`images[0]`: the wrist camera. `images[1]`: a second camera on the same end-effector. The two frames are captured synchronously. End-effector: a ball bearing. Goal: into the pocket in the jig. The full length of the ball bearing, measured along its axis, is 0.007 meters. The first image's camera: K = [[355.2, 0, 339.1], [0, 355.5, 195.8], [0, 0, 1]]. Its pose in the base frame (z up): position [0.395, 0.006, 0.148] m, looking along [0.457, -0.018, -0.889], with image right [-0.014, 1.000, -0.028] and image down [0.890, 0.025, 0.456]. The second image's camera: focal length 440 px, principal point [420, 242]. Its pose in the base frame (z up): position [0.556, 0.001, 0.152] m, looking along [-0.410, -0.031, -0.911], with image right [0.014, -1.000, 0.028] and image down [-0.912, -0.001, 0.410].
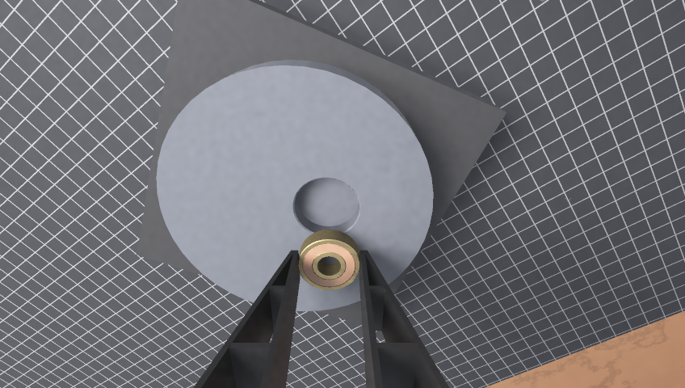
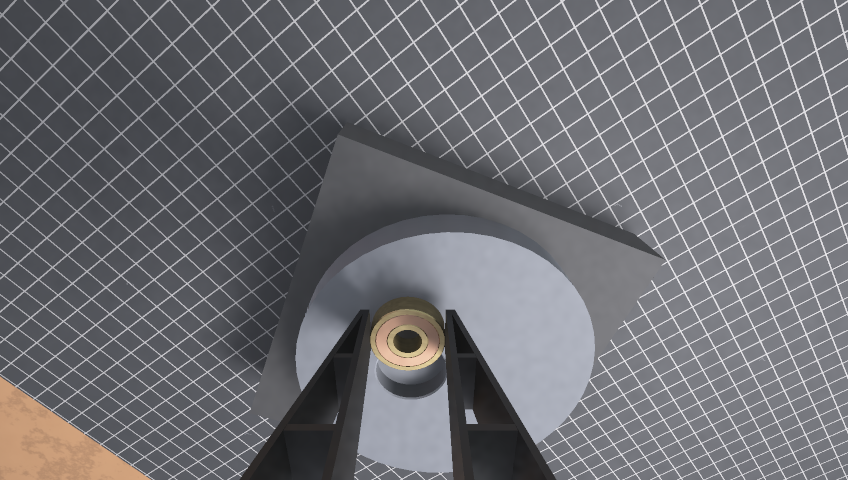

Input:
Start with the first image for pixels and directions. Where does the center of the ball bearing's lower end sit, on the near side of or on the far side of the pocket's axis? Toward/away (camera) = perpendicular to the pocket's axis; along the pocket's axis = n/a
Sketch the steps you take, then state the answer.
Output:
The first image: leading end at [329, 255], pocket at [326, 208]
The second image: leading end at [408, 327], pocket at [411, 371]
Let g be the gap along the axis, d the offset away from the first image's camera, and s the offset to the right in the first image
s ≈ 2.8 mm
In the first image it looks 17.3 mm out along the axis: 0.49 g + 0.87 d - 0.02 s = 17.3
In the second image it looks -13.0 mm out along the axis: 0.65 g - 0.76 d - 0.08 s = -13.0
Solving: g = 2.2 mm, d = 18.7 mm
Answer: far side
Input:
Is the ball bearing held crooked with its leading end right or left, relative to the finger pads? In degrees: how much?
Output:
0°
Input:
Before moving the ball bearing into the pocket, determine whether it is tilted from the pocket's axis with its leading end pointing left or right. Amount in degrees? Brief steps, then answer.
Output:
Leading end at [329, 255]
10 mm back along its center line: [328, 271]
If it were straight, that would be at [328, 272]
The difference has a component of 0.7 px right
At about 2.85 px/mm, that's 0.7 / 2.85 = 0.2 mm
Its tail end leans asin(0.2 / 10) = 1° that way, so its leading end points left
Answer: left, 1°
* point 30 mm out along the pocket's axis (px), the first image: [320, 260]
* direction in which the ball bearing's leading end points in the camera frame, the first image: [0.00, -0.43, 0.90]
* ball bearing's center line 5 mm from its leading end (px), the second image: [407, 337]
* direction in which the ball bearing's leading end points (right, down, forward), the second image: [0.00, -0.43, 0.90]
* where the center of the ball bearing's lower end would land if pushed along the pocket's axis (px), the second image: [408, 323]
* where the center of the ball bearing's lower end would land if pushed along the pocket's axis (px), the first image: [329, 251]
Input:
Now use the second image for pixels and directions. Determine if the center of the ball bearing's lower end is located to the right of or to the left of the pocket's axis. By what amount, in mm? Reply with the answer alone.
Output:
left, 0.9 mm
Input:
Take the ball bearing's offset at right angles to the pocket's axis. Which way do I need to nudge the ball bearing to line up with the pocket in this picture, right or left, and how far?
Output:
Right, 0.9 mm
